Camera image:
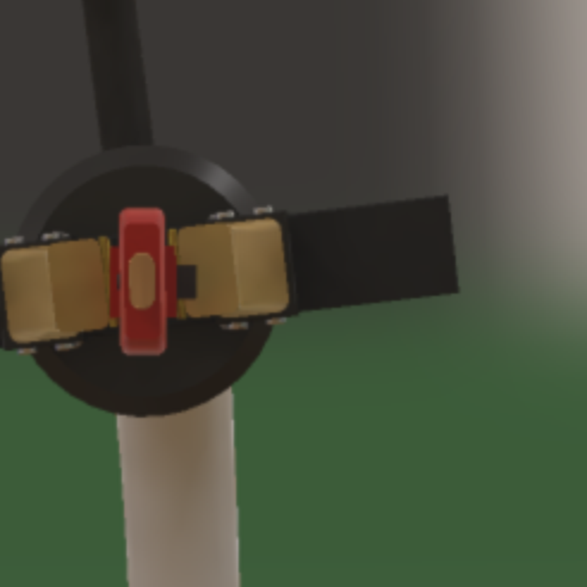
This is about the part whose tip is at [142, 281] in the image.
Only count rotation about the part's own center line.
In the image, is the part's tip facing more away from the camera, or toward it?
Toward
